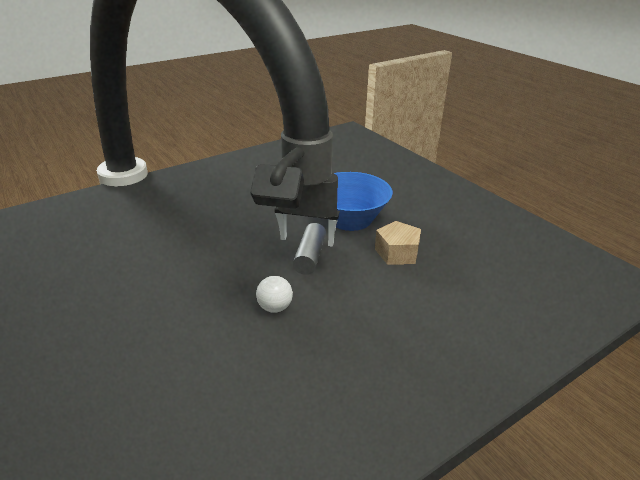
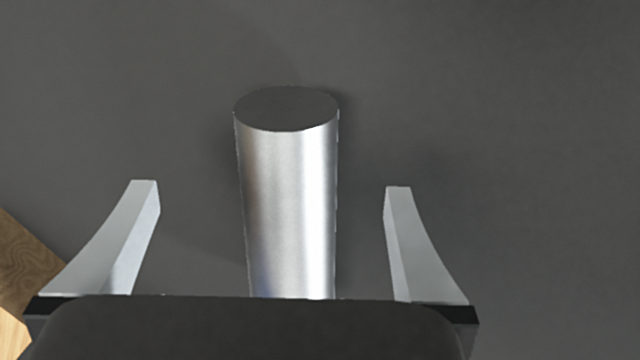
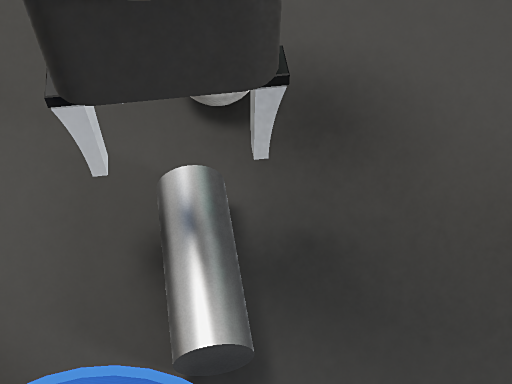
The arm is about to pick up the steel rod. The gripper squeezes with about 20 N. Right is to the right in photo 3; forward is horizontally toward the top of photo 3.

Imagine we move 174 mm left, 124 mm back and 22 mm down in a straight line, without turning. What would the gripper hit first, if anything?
The pentagonal block
